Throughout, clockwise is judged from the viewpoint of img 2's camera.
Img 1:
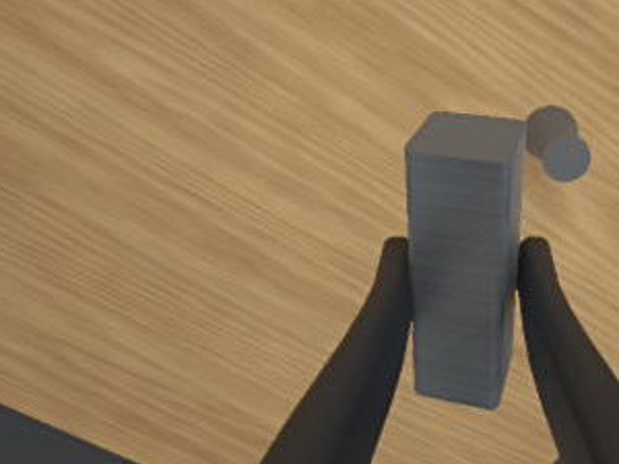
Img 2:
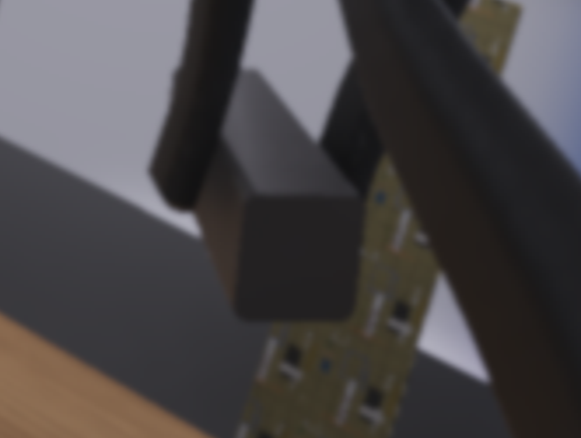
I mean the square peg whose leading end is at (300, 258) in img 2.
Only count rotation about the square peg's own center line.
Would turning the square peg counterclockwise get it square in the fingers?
No

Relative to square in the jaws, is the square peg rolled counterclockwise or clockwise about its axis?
Counterclockwise
